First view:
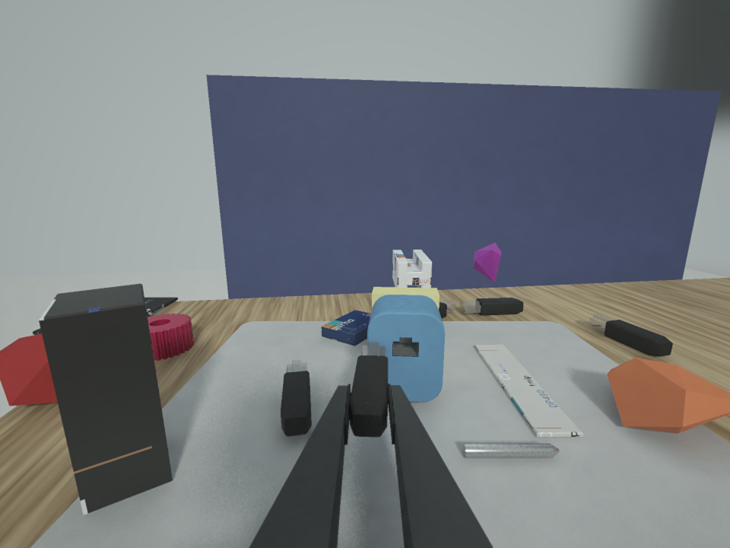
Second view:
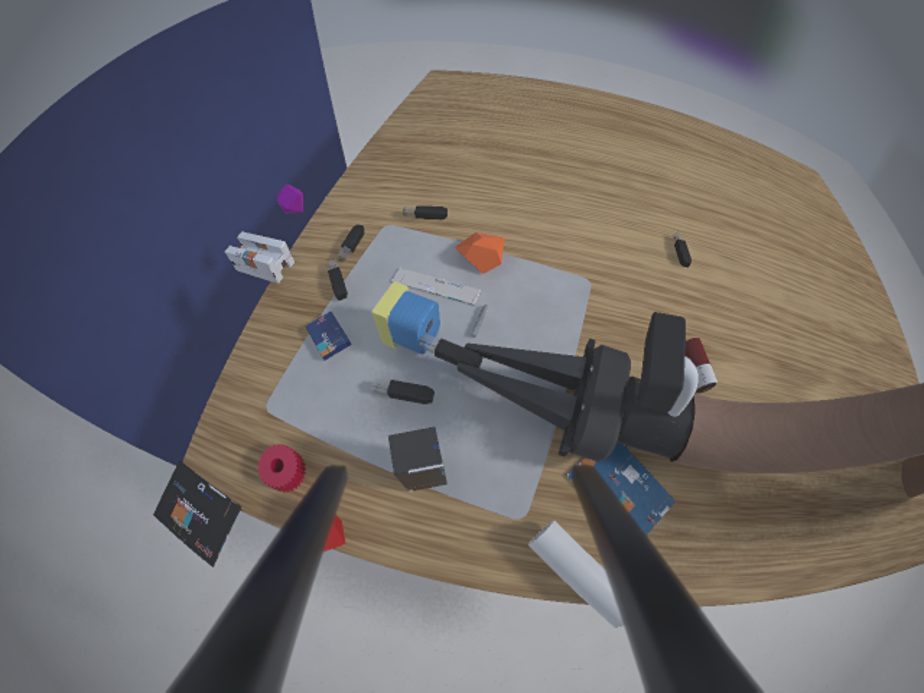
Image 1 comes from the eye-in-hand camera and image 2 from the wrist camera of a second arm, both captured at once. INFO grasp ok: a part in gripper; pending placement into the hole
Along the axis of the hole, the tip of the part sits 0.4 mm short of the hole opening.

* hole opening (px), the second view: (429, 326)
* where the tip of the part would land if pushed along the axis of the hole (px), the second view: (421, 340)
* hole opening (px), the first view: (405, 349)
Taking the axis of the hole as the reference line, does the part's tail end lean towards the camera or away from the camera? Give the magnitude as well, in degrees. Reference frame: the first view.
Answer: away, 2°
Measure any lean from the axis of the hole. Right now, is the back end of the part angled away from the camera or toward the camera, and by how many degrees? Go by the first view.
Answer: Away from the camera, 2 degrees
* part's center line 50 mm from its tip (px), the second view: (475, 362)
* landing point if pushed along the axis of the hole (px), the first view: (374, 351)
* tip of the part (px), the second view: (421, 340)
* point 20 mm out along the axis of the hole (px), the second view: (450, 334)
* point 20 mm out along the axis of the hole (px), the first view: (406, 369)
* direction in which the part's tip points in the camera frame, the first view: [0.07, -0.27, 0.96]
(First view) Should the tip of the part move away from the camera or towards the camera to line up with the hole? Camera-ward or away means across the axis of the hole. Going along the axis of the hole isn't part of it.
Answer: towards
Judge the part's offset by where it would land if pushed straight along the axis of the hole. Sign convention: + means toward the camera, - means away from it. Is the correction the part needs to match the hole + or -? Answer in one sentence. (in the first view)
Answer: The correction is +.
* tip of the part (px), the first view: (374, 351)
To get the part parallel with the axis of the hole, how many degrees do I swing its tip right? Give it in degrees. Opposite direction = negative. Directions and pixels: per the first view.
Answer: 1
